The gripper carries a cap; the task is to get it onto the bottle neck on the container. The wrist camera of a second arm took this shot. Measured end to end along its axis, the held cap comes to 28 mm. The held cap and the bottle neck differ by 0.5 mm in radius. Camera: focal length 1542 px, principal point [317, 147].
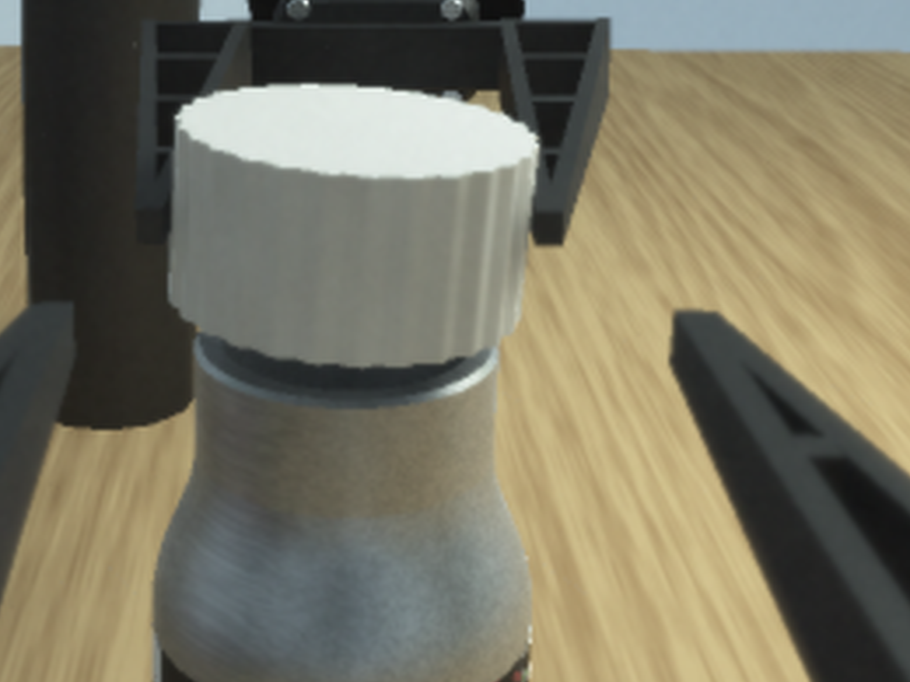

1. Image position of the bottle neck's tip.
[345, 338]
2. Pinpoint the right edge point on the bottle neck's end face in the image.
[491, 341]
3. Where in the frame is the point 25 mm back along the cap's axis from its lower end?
[355, 144]
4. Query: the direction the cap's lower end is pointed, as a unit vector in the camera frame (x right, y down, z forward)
[-0.07, 0.96, 0.26]
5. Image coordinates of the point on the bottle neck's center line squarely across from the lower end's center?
[346, 284]
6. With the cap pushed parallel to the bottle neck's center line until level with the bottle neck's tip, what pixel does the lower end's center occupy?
[343, 352]
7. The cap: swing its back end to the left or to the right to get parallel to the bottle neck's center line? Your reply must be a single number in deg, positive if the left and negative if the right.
+3
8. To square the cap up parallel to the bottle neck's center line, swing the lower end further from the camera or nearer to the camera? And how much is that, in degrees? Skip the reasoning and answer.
0°
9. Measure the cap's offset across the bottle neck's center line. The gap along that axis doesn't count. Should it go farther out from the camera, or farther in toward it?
Farther out from the camera, 5.9 mm.
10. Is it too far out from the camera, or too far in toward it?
Too far in toward the camera, 5.9 mm.
